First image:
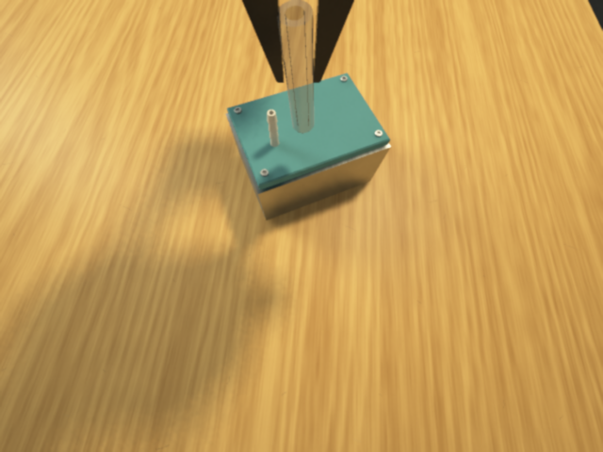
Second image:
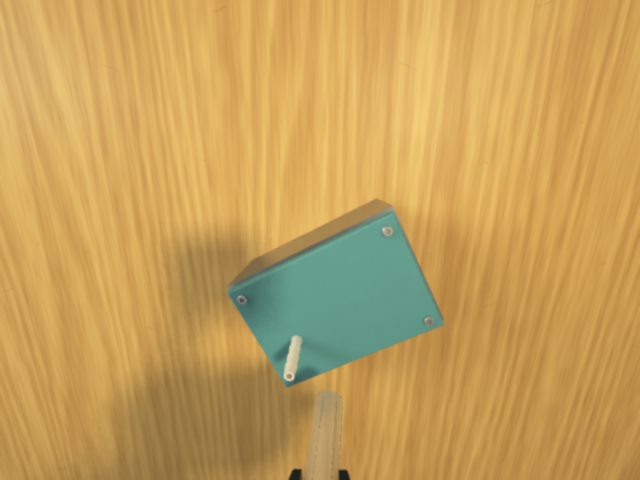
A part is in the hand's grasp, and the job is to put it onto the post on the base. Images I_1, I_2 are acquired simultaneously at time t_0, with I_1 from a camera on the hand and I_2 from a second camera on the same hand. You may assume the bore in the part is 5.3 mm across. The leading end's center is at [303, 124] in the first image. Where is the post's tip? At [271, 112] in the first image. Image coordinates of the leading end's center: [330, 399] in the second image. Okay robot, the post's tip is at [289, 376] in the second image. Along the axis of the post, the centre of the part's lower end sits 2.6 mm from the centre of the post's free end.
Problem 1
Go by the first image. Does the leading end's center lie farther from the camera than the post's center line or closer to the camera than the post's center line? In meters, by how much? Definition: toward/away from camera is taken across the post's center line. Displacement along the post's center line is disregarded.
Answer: Closer, 0.009 m
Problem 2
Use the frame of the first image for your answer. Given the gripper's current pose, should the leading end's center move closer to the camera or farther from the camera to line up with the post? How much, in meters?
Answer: Farther, 0.009 m
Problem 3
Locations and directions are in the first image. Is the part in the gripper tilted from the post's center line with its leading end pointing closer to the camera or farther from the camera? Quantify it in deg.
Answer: Farther, 4.3°
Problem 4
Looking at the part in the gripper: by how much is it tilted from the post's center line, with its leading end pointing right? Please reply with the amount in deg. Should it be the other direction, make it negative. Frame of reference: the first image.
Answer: +5.3
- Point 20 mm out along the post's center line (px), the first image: [267, 73]
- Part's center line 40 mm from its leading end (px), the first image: [296, 33]
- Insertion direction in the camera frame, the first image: [-0.03, 0.33, 0.94]
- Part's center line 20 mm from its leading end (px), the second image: [323, 460]
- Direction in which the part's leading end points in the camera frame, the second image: [0.13, -0.31, 0.94]
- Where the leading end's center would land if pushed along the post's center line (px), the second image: [330, 394]
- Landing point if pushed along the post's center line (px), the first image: [303, 128]
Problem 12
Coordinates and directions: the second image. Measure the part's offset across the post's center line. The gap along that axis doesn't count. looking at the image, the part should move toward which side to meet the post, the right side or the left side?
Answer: the left side
